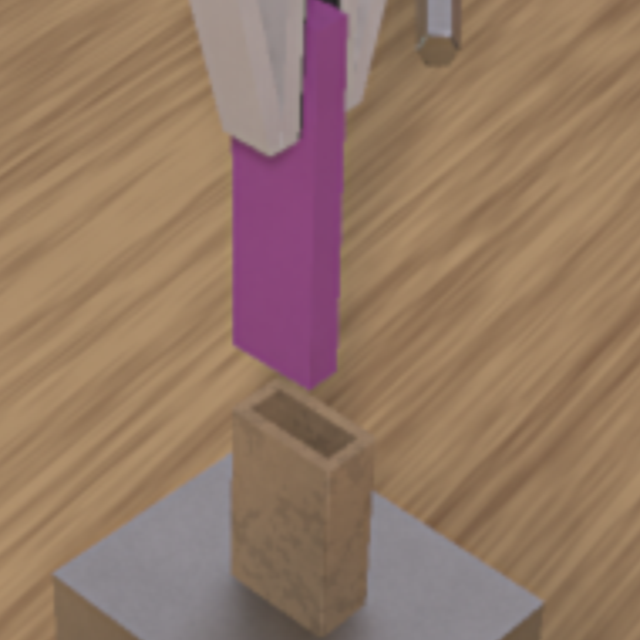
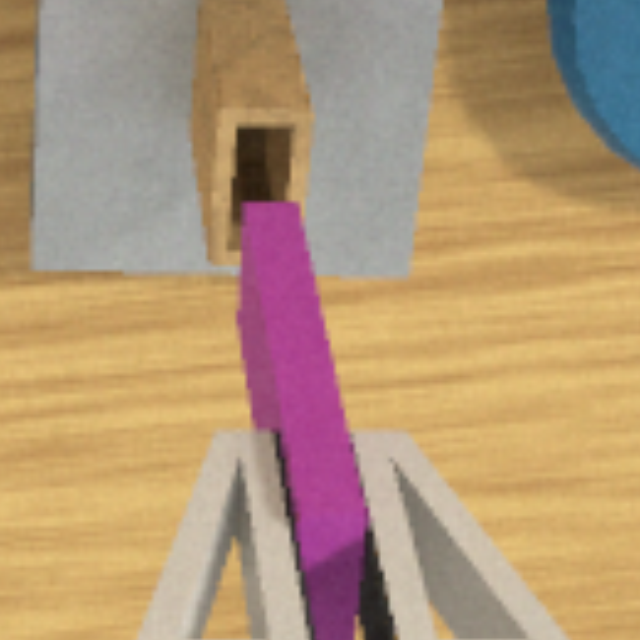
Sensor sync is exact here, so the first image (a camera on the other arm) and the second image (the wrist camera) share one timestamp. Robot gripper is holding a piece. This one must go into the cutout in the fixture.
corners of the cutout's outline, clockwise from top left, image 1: (250, 408), (280, 388), (358, 438), (328, 459)
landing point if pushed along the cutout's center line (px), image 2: (259, 221)
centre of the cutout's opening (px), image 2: (260, 189)
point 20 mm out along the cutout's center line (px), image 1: (308, 289)
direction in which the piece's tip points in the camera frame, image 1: [-0.02, 0.80, 0.60]
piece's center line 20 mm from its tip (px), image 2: (289, 381)

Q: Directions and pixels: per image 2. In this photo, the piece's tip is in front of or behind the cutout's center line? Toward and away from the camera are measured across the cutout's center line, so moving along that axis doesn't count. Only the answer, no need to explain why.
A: behind

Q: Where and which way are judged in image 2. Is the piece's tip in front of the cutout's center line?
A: no
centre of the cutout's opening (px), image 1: (303, 423)
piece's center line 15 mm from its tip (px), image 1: (285, 254)
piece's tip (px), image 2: (267, 263)
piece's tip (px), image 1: (284, 358)
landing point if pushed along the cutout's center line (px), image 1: (282, 410)

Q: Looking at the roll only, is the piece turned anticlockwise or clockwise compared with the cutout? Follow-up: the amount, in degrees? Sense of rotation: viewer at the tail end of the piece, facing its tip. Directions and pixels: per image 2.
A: 1° anticlockwise
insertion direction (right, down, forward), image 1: [-0.03, 0.79, 0.61]
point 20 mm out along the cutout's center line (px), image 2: (281, 295)
